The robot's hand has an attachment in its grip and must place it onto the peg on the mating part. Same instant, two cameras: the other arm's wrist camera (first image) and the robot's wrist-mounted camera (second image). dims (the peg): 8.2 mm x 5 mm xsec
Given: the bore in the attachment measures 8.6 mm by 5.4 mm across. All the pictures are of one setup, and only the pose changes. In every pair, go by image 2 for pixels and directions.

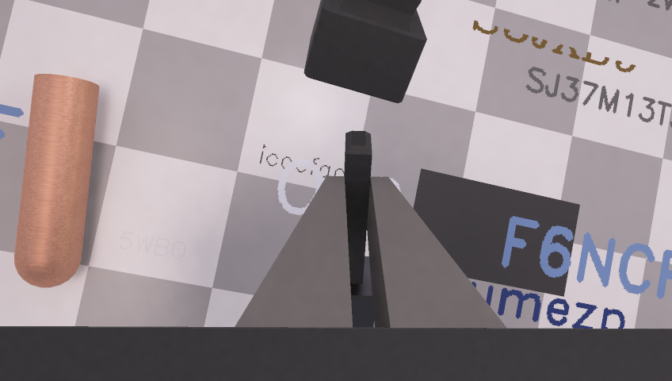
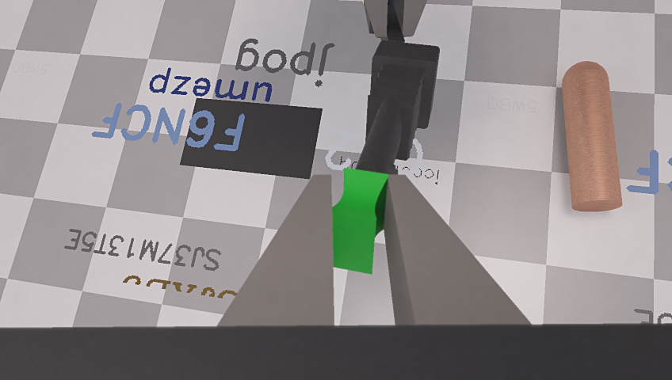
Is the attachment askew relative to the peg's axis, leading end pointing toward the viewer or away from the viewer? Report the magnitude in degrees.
5 degrees away

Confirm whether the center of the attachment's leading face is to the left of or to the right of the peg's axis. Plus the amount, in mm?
1 mm right

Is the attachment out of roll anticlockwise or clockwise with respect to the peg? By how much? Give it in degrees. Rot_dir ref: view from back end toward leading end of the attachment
0 degrees

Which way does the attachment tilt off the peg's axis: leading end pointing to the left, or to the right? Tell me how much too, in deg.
14 degrees right
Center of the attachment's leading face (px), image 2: (406, 76)
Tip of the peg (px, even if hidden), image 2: (396, 54)
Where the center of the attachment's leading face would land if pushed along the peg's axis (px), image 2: (401, 57)
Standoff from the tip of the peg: 14 mm

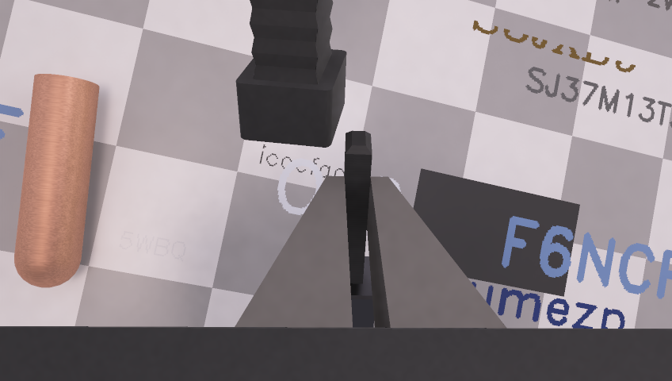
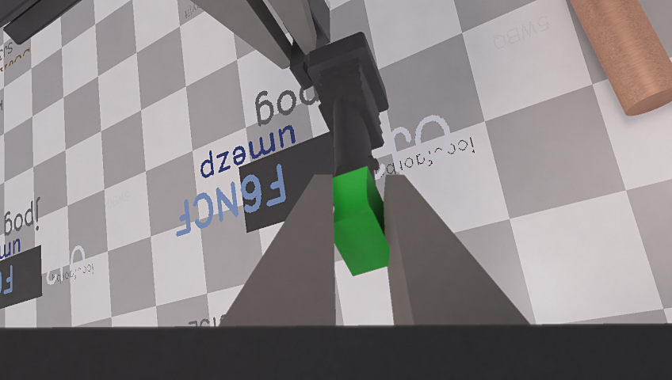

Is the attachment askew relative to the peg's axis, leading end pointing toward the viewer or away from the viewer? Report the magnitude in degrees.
0 degrees

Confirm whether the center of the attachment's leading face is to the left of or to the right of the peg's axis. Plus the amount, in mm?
13 mm right

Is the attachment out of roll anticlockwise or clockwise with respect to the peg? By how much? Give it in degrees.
7 degrees clockwise

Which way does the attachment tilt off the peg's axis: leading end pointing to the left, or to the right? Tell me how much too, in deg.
0 degrees
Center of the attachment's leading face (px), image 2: (347, 72)
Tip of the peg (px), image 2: (303, 77)
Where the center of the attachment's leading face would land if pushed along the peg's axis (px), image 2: (347, 70)
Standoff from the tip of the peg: 1 mm
